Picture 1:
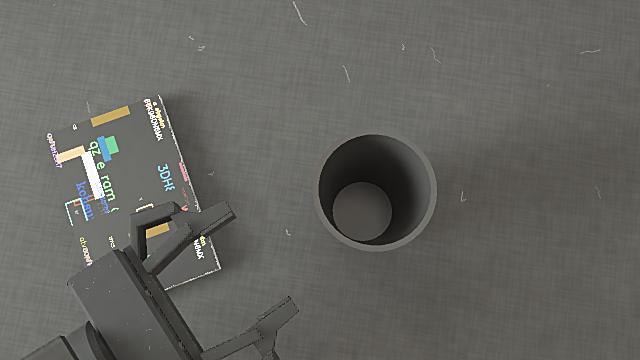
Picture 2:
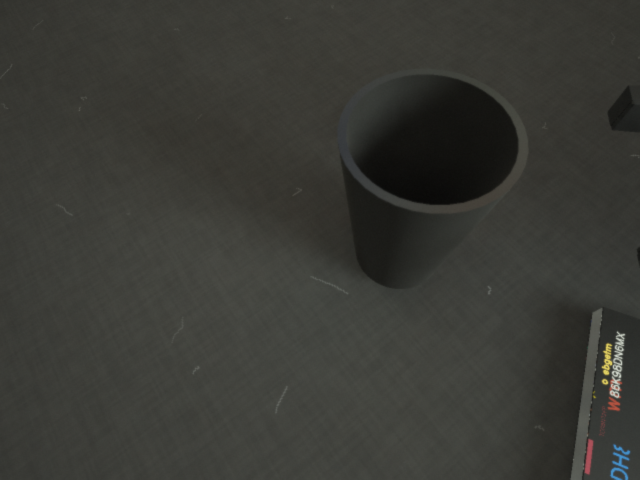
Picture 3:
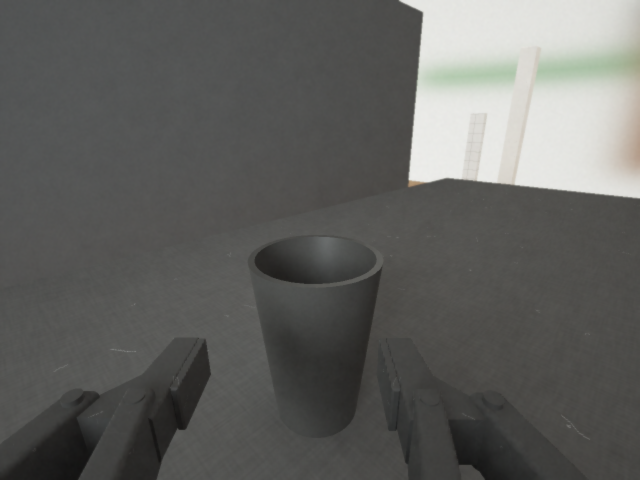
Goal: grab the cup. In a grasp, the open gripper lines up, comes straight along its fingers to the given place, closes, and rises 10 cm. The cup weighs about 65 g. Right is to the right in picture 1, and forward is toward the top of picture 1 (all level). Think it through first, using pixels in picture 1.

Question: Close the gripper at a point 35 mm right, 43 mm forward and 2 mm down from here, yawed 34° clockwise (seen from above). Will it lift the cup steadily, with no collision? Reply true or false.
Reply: Open fingertips: (322, 137) and (322, 229)
Their height above the table: 96 mm
Way in: clear.
The fingers overlap it by 6 mm from their tips.
They meet a corner or a slope.
That's too steep for friction to hold.
Answer: false
